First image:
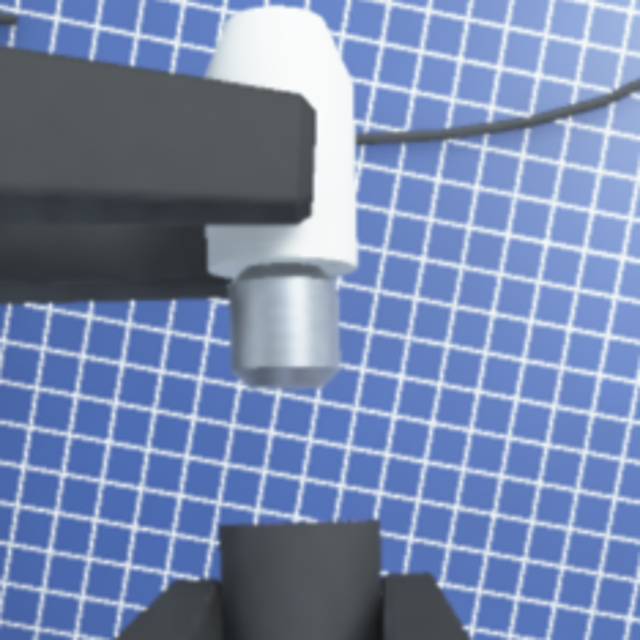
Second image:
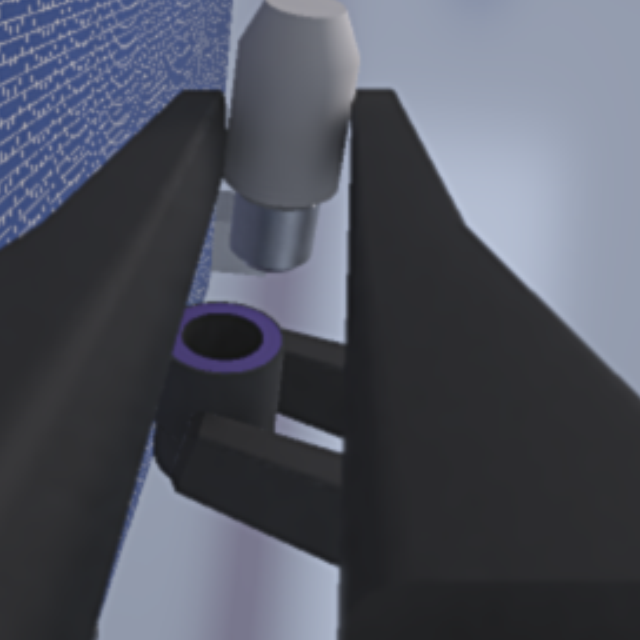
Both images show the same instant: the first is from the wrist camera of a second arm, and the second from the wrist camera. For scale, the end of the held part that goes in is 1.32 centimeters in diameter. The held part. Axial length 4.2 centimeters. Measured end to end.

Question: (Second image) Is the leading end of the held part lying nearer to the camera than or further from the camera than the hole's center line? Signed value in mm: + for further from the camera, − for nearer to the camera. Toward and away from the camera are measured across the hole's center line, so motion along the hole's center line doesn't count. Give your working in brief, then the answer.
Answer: The second image: tip at (269,257), hole at (222,336)
The first image: tip at (286,387), hole at (299,522)
Let g be the gap along the axis, d the offset away from the second image's camera, and s the offset to the right in the second image
s ≈ 6.3 mm
In the second image it looks 12.7 mm out along the axis: 0.82 g + 0.58 d - 0.01 s = 12.7
In the first image it looks -1.0 mm across the axis (right is positive): 1.0 d + 0.03 s = -1.0
Solving: g = 16.4 mm, d = -1.2 mm
So: -1.2
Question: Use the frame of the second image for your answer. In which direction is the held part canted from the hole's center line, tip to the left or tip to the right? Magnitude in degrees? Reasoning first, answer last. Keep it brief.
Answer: Tip at (269,257)
30 mm back along its center line: (294,81)
If it were straight, that would be at (287,81)
The difference has a component of 7.3 px to the right
At about 6.85 px/mm, that's 7.3 / 6.85 = 1.1 mm
Its tail end leans asin(1.1 / 30) = 2° that way, so its tip points to the left
So: left, 2 deg
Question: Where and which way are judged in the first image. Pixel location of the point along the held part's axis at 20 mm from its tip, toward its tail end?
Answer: (281,217)
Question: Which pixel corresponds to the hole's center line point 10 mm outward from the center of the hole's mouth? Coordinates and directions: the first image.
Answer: (296,443)
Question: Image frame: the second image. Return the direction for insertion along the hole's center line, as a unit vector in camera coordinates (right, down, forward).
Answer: [-0.12, 0.90, 0.42]
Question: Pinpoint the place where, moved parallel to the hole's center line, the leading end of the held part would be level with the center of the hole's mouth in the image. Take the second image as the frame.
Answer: (260,343)
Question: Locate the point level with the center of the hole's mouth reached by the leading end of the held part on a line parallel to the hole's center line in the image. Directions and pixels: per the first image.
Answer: (291,522)
